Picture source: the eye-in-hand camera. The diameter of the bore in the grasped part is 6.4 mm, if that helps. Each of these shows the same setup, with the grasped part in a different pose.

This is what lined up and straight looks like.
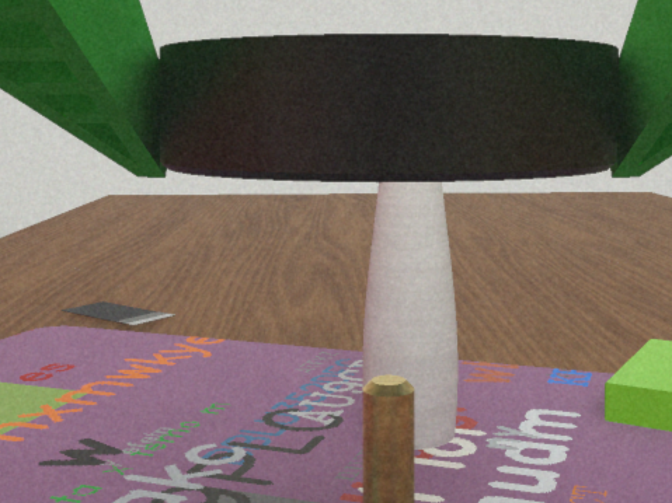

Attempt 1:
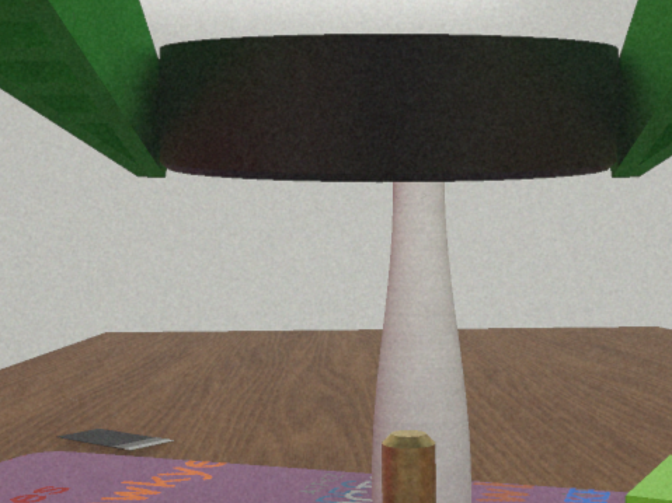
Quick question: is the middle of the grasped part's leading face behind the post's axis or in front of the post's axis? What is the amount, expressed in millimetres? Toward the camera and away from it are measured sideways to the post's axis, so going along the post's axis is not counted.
in front, 1.1 mm
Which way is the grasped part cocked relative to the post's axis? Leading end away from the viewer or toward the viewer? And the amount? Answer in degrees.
away, 9°
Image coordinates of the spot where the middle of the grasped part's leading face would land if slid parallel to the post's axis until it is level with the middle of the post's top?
[390, 435]

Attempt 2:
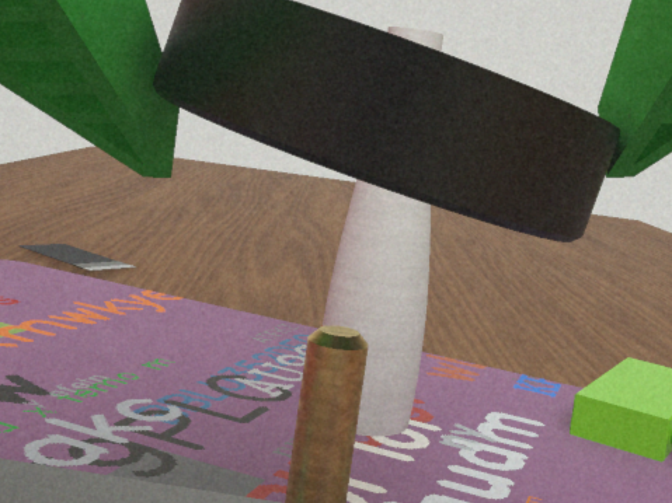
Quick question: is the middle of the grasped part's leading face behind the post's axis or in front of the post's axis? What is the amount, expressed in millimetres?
behind, 15.6 mm
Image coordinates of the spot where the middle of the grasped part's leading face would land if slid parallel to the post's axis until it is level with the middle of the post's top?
[347, 298]
